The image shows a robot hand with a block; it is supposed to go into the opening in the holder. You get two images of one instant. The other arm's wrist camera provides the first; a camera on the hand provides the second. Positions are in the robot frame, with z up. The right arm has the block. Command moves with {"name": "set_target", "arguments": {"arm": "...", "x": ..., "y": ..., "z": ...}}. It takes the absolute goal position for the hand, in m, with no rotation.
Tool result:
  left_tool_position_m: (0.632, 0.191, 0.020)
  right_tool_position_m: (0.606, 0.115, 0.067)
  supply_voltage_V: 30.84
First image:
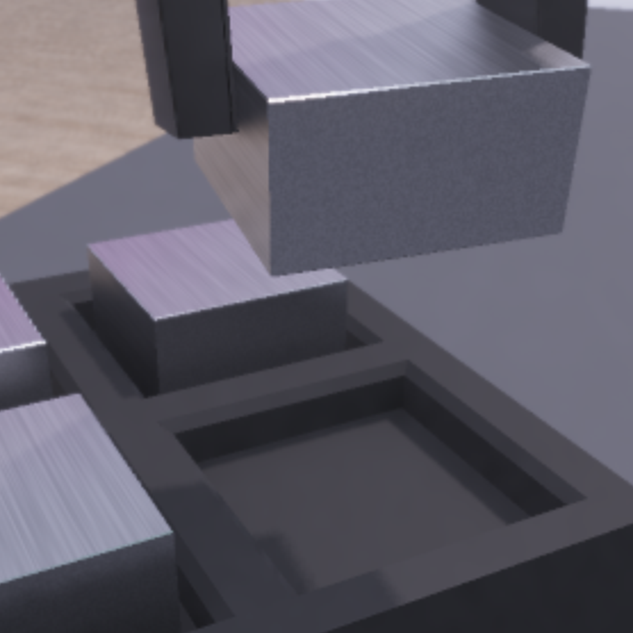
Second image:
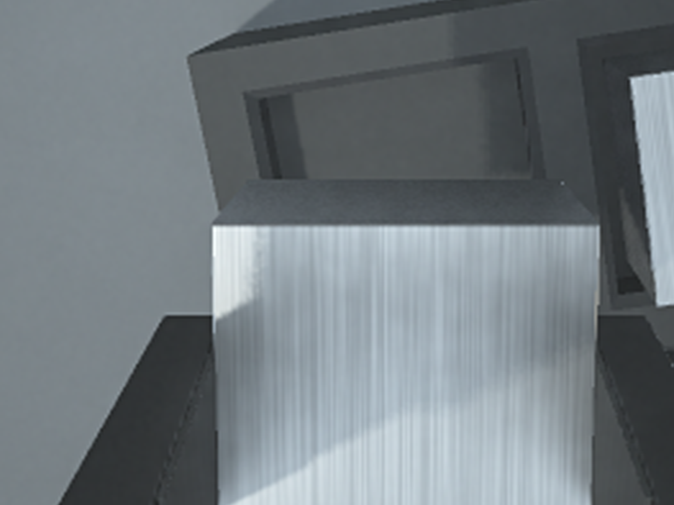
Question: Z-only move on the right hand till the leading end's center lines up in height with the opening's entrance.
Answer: {"name": "set_target", "arguments": {"arm": "right", "x": 0.606, "y": 0.115, "z": 0.023}}

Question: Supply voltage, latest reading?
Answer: 30.84 V
